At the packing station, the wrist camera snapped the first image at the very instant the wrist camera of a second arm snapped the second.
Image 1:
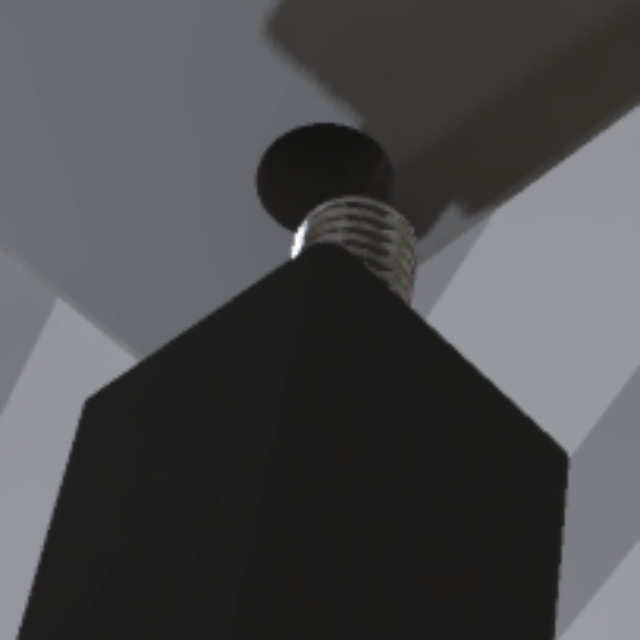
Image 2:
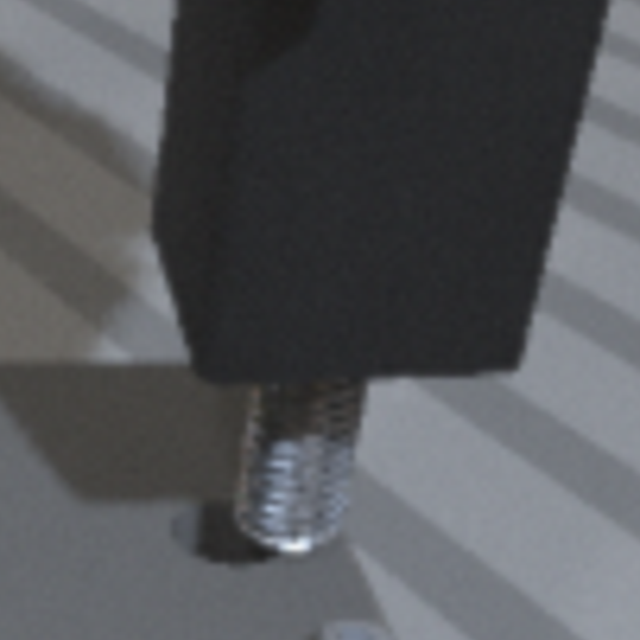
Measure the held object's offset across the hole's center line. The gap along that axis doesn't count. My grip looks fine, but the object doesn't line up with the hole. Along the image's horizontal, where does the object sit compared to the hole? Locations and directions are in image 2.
To the right of it.

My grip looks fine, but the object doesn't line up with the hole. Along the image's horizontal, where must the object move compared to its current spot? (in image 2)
To the left of it.

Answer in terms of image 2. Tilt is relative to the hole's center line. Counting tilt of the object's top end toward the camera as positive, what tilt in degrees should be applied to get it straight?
-6.2°

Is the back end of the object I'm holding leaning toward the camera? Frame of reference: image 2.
Yes.
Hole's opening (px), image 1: (325, 182)
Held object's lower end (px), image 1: (357, 242)
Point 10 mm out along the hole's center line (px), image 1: (321, 256)
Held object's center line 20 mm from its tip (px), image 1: (326, 411)
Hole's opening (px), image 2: (229, 533)
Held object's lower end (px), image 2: (287, 519)
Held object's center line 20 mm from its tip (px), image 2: (321, 321)
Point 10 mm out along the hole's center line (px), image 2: (243, 434)
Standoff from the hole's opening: 2.0 mm
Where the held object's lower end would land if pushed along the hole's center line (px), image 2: (284, 538)
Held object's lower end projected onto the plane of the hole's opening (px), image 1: (358, 227)
